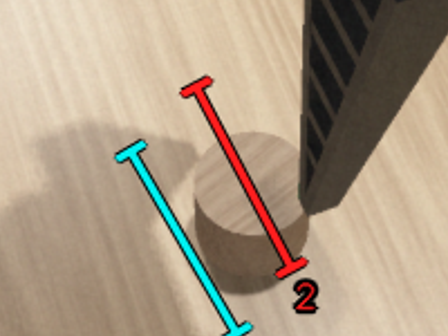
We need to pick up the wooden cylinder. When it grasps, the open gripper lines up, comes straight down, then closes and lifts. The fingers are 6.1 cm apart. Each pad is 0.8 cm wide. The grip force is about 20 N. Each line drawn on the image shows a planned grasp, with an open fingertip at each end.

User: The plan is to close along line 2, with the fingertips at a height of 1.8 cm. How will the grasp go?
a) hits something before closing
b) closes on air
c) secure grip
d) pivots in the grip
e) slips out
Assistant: c
